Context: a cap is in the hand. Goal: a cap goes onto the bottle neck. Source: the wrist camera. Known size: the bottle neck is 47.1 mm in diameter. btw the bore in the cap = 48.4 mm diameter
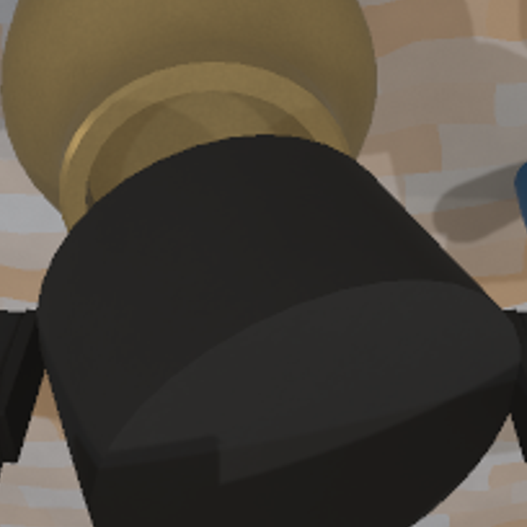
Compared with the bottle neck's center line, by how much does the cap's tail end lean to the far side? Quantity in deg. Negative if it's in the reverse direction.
+3
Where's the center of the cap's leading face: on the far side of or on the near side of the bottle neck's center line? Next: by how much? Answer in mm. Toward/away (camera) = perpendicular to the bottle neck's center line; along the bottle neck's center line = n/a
0.3 mm to the near side
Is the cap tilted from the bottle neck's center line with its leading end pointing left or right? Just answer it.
Left
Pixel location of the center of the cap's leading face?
[227, 299]
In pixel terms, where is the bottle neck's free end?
[208, 199]
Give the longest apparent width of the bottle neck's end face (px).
285
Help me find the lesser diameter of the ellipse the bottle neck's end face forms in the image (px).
235
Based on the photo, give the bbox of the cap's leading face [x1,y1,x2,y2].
[36, 134, 395, 430]
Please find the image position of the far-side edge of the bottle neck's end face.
[227, 305]
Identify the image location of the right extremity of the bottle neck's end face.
[348, 174]
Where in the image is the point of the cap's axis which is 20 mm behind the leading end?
[286, 401]
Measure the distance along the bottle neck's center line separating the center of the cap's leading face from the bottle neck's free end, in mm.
25.2
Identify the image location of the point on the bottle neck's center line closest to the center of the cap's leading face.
[227, 301]
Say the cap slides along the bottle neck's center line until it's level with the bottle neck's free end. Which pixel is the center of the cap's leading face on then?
[208, 198]
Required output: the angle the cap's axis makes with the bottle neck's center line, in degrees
13
